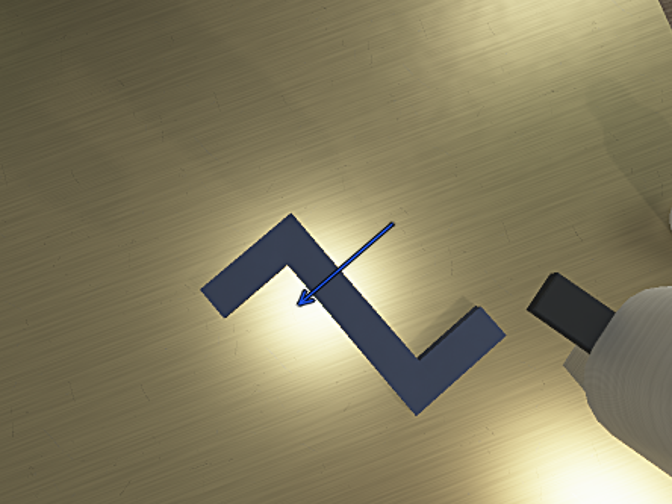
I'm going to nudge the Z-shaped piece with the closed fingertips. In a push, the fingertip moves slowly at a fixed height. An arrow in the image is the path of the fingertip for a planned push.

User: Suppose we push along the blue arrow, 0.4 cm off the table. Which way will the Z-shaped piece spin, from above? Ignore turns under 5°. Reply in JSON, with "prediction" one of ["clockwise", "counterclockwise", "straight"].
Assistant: {"prediction": "counterclockwise"}
